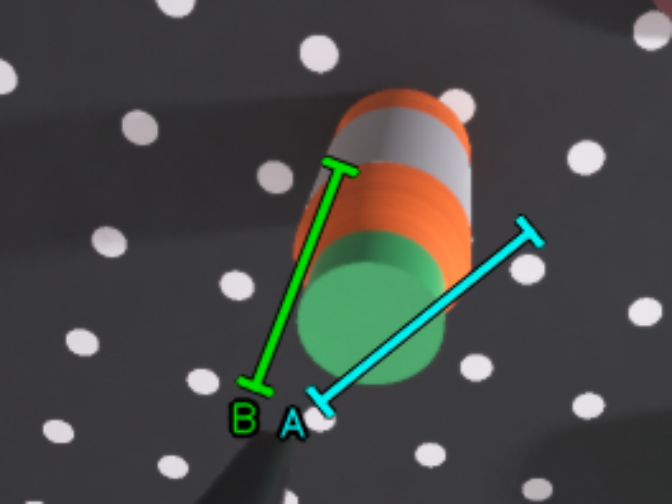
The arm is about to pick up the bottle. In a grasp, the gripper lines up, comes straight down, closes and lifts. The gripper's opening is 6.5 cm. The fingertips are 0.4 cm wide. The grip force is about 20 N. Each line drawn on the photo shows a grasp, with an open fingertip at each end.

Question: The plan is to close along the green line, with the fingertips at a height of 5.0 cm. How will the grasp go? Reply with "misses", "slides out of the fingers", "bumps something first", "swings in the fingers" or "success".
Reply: bumps something first
